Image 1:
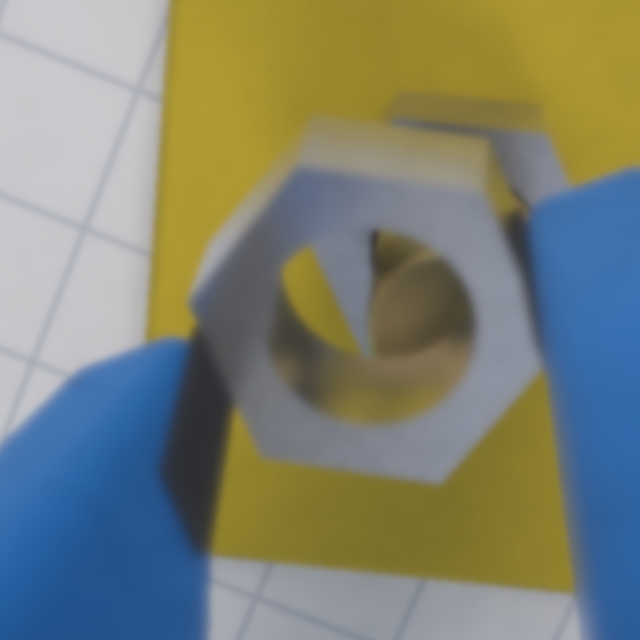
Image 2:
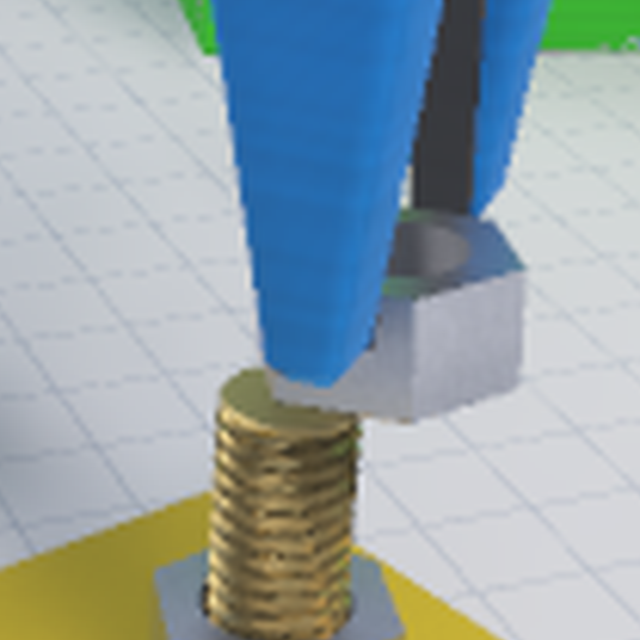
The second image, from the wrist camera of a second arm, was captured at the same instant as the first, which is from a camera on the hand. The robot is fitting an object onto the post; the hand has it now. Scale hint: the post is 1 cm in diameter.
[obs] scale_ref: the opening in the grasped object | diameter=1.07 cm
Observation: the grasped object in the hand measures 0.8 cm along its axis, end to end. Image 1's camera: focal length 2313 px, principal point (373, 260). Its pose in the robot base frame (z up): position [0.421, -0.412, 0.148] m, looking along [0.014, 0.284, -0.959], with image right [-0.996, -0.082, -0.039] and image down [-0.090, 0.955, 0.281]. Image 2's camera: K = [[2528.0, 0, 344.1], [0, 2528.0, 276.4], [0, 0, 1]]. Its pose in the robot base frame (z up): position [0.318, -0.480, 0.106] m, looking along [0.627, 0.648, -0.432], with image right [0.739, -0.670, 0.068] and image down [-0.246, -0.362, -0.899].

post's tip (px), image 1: (454, 333)
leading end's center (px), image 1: (381, 266)
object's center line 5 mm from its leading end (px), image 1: (375, 302)
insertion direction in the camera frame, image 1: [0.04, -0.28, 0.96]
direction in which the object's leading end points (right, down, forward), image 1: [0.07, -0.36, 0.93]
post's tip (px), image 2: (290, 394)
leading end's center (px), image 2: (384, 369)
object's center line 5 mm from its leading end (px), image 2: (386, 298)
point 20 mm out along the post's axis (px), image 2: (309, 113)
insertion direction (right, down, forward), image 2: [-0.07, 0.90, 0.43]
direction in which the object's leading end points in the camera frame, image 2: [-0.02, 0.93, 0.36]
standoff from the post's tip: 2.4 mm
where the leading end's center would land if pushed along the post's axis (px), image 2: (381, 401)
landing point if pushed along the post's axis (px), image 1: (382, 253)
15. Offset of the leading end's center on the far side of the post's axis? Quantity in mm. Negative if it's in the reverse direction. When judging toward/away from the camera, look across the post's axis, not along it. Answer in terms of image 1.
-4.3
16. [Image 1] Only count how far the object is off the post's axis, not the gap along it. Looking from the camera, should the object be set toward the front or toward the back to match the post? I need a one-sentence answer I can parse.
It should be set toward the back.
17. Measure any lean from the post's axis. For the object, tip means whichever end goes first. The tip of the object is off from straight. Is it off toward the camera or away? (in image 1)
toward
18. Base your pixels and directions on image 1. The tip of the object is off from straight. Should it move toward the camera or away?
away
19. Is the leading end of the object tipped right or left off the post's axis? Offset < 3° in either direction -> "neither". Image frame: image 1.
neither
